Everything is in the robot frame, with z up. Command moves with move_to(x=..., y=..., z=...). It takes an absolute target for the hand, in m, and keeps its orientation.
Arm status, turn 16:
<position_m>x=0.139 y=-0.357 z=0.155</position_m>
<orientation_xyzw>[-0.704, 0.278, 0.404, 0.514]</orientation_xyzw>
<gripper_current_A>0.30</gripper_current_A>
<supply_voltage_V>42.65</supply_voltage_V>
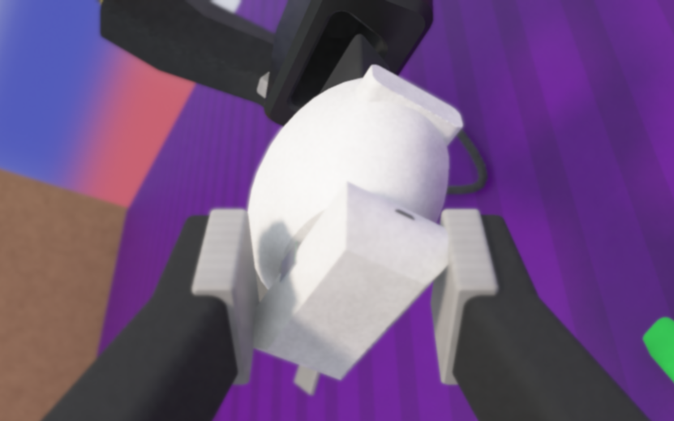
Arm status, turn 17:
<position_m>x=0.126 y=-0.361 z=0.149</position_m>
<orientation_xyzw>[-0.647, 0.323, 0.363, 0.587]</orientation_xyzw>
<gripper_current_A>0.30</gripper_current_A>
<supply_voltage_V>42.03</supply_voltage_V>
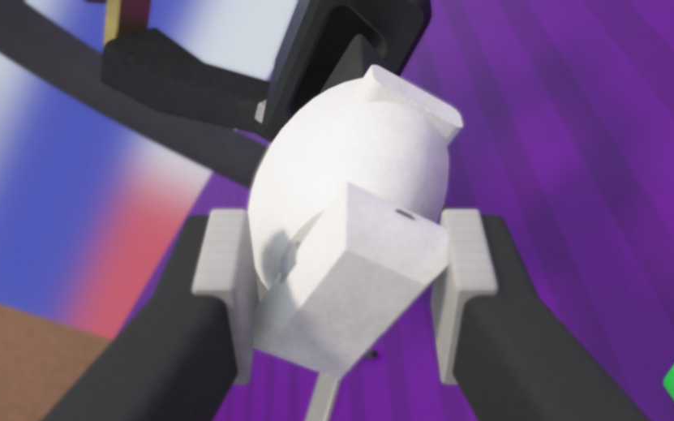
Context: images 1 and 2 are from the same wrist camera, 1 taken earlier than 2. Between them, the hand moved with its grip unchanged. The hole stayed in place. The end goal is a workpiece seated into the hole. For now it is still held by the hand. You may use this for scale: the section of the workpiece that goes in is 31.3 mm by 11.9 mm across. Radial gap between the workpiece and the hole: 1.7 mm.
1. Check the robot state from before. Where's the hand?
x=0.126 y=-0.361 z=0.149
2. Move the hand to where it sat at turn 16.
move_to(x=0.139, y=-0.357, z=0.155)
